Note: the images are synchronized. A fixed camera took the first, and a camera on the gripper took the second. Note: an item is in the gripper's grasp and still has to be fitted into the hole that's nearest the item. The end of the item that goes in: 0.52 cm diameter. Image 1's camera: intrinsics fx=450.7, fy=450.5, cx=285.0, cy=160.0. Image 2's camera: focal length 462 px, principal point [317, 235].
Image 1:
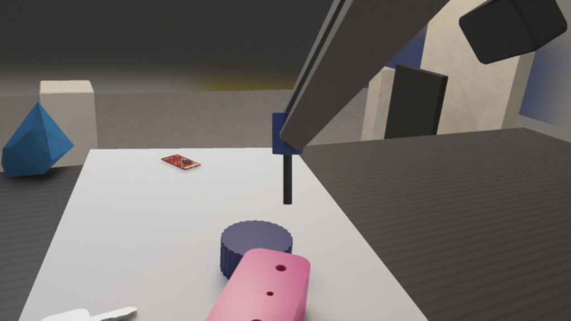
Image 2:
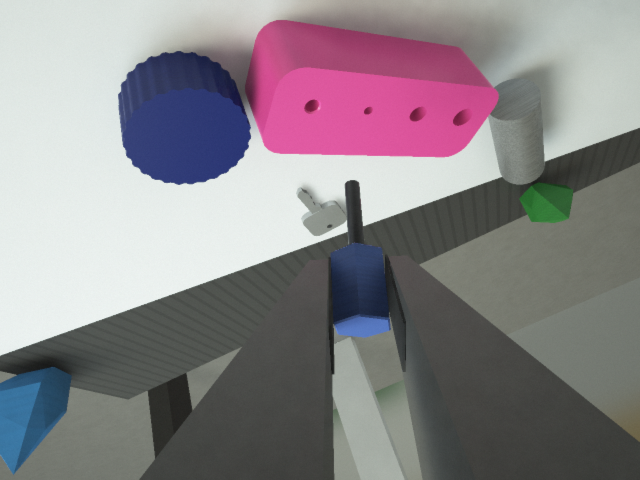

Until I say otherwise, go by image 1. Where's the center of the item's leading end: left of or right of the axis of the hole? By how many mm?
0 mm
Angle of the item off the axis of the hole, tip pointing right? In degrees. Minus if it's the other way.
+5
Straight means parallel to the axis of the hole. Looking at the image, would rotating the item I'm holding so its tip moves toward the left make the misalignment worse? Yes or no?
No
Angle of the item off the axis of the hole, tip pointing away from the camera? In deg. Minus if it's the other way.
-16
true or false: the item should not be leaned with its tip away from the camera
false
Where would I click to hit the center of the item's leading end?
[287, 204]
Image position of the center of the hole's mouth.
[281, 268]
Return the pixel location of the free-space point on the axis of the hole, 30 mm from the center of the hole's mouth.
[285, 223]
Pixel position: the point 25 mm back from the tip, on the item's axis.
[287, 159]
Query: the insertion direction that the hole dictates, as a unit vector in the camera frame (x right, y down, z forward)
[-0.08, 0.93, 0.35]
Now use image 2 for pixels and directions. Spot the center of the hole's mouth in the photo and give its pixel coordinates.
[312, 106]
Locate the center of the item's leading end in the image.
[352, 184]
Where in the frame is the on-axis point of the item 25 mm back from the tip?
[356, 247]
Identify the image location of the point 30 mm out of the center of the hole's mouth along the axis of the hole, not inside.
[337, 159]
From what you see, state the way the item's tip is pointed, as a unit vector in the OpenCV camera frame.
[-0.02, -0.85, 0.53]
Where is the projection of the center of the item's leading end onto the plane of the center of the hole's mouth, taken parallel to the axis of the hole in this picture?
[314, 105]
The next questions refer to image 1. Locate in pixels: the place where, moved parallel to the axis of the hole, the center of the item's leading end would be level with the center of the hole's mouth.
[281, 268]
